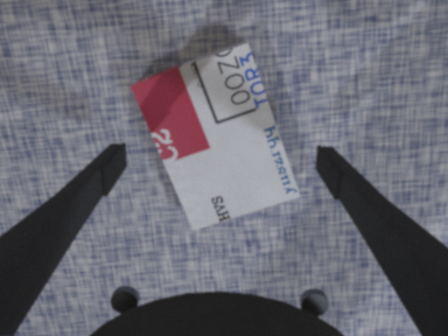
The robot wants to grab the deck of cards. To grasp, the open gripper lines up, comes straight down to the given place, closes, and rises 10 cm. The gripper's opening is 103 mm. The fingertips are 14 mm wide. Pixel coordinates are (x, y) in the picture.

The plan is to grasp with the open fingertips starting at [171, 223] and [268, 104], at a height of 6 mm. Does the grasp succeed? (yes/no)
no
